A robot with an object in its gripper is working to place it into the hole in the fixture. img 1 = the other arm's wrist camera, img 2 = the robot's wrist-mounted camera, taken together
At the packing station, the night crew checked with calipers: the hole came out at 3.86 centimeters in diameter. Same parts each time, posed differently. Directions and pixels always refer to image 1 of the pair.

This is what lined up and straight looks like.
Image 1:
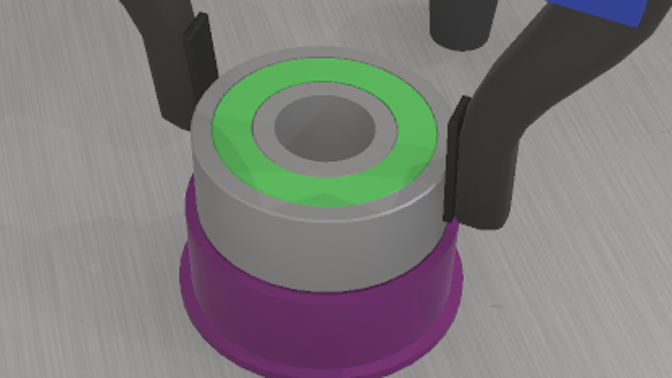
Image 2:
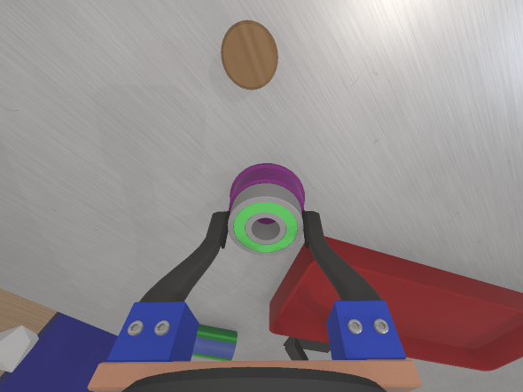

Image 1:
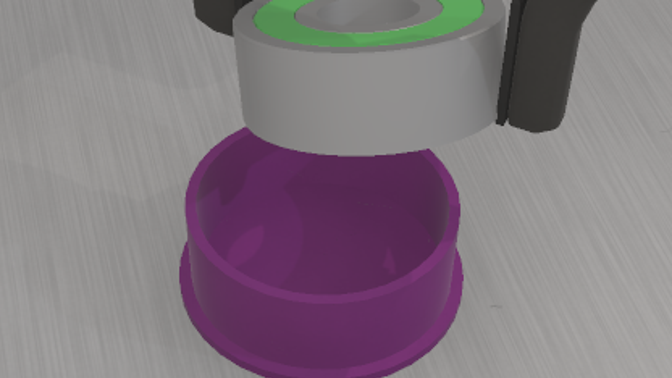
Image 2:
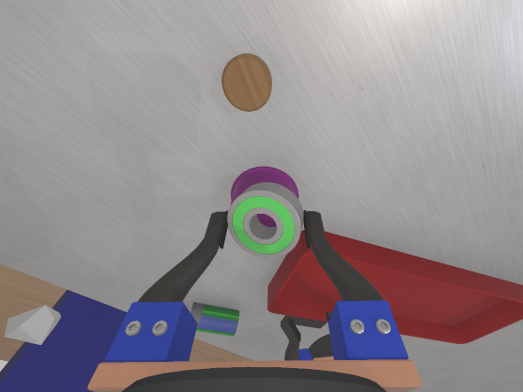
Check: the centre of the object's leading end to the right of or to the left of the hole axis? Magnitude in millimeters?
6.9 mm right

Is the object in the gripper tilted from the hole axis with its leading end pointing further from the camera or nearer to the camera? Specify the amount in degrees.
19° nearer

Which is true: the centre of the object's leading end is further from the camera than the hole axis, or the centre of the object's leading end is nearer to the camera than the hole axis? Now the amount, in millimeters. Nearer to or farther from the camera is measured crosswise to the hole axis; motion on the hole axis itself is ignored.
6.2 mm further
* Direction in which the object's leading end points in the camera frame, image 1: [0.05, 0.81, 0.58]
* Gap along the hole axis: 13.4 mm

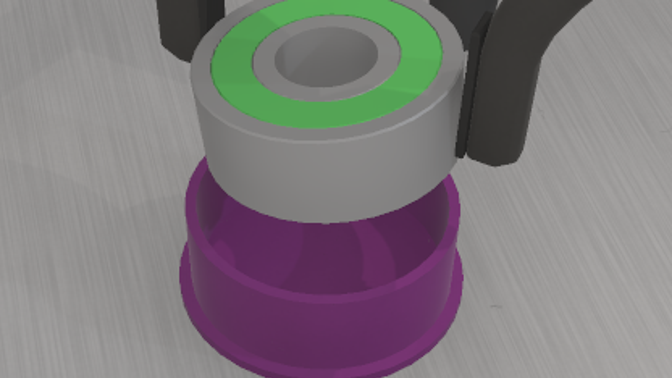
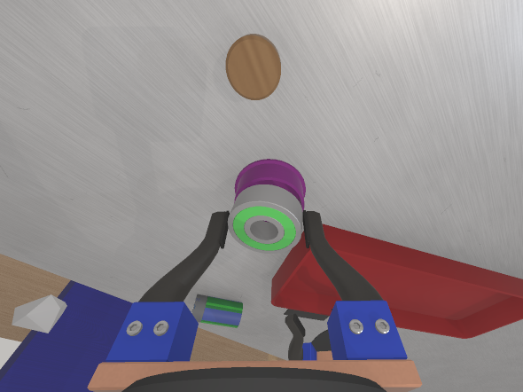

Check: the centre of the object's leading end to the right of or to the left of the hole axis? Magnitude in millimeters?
1.4 mm right

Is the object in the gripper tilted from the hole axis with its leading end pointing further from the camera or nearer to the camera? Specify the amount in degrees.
3° nearer

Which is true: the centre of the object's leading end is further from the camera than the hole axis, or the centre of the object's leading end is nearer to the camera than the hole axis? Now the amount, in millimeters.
3.6 mm further
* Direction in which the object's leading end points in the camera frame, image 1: [0.06, 0.62, 0.78]
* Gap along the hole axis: 9.4 mm

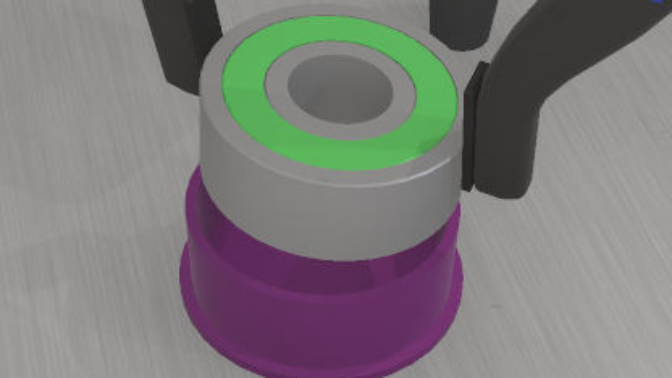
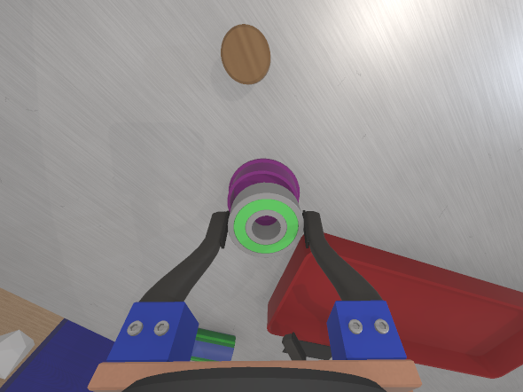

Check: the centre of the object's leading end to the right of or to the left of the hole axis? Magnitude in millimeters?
1.2 mm right

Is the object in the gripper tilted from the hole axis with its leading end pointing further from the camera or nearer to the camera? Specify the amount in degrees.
0°

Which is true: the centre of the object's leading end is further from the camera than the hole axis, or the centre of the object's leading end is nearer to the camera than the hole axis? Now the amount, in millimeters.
2.1 mm nearer
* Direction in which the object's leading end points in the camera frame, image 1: [-0.11, 0.57, 0.82]
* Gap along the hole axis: 9.1 mm

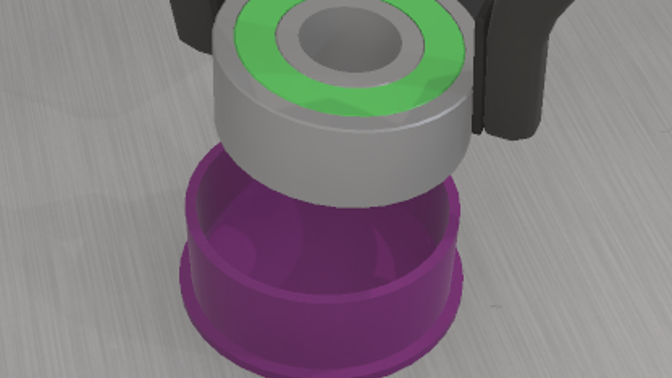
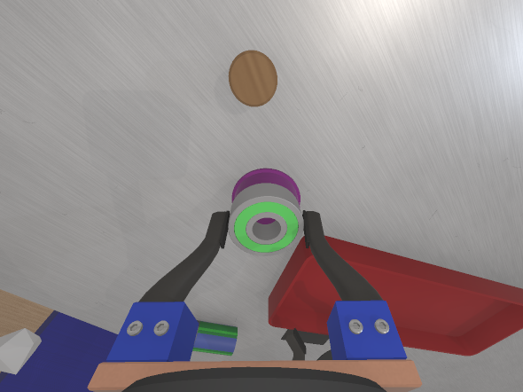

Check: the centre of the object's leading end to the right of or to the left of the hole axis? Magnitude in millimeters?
2.7 mm right

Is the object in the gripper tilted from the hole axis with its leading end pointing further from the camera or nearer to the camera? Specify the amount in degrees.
1° further

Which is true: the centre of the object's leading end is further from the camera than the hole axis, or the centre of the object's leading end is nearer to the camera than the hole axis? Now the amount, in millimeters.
6.8 mm further
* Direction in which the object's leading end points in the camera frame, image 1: [-0.09, 0.56, 0.82]
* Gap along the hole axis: 10.7 mm

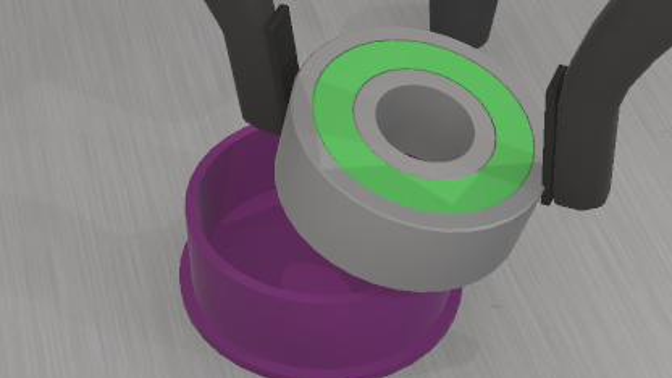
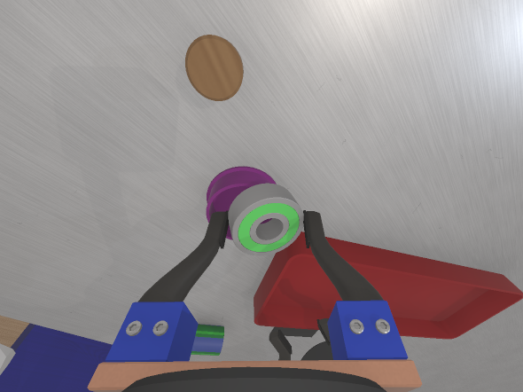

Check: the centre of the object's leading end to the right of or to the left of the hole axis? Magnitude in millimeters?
11.5 mm right

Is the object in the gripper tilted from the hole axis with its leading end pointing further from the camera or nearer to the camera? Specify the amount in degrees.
5° further

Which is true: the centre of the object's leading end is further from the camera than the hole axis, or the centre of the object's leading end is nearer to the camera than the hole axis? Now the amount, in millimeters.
0.7 mm nearer
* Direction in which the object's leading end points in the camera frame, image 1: [-0.24, 0.48, 0.84]
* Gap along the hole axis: 4.2 mm
